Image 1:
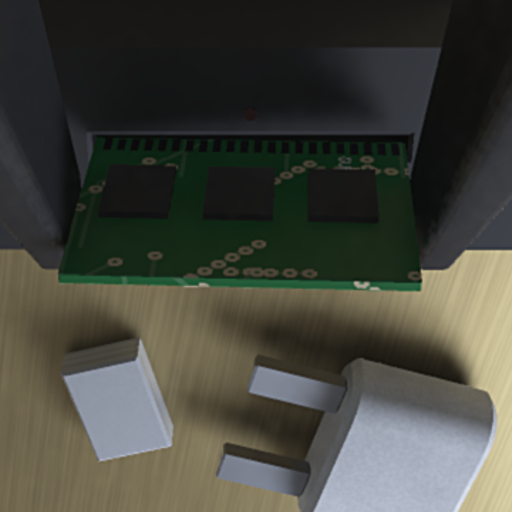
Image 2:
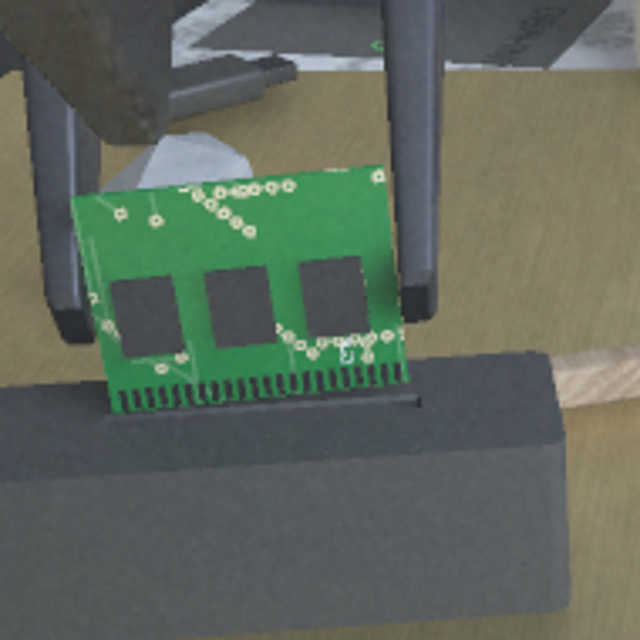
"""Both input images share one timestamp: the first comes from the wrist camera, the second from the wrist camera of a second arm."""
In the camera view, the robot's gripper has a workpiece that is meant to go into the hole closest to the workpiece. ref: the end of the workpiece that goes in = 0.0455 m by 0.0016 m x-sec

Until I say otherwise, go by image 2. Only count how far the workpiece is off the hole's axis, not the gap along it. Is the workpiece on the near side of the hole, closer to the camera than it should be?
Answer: No

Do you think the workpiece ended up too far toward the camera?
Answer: No

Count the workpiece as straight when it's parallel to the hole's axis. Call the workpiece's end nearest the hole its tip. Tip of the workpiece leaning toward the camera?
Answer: No

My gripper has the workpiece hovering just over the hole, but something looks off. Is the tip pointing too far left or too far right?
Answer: Too far right.

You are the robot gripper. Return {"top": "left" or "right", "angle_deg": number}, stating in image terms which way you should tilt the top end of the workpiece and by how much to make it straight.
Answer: {"top": "right", "angle_deg": 3}
